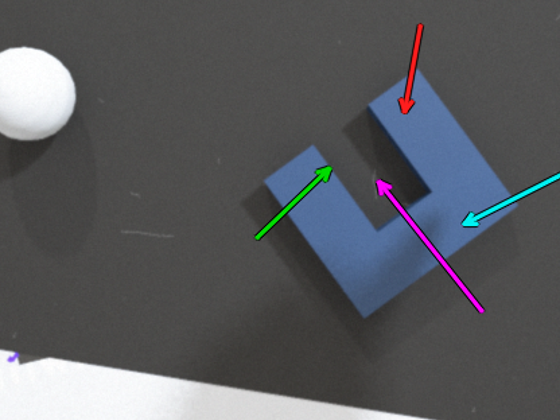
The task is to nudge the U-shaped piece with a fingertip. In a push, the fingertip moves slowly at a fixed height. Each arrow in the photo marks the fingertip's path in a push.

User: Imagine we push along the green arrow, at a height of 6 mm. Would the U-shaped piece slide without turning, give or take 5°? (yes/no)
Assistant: no
